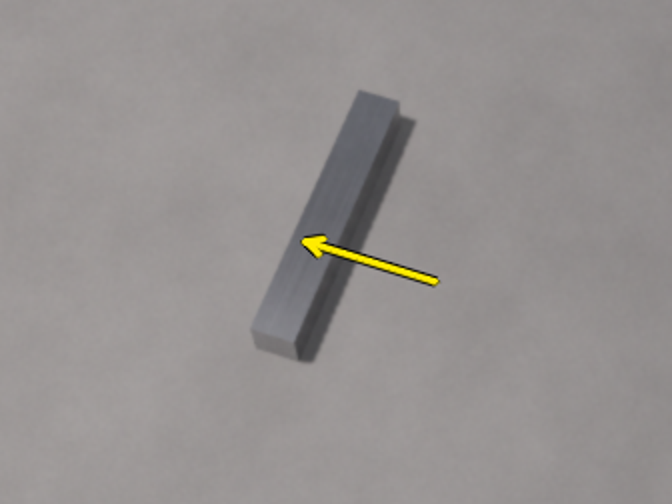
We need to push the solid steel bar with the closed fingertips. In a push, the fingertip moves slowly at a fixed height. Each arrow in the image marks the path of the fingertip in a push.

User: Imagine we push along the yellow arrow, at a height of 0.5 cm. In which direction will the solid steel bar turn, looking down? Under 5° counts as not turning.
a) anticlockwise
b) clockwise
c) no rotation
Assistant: b

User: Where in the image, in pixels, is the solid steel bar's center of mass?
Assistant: (329, 221)

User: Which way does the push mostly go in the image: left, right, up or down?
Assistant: left
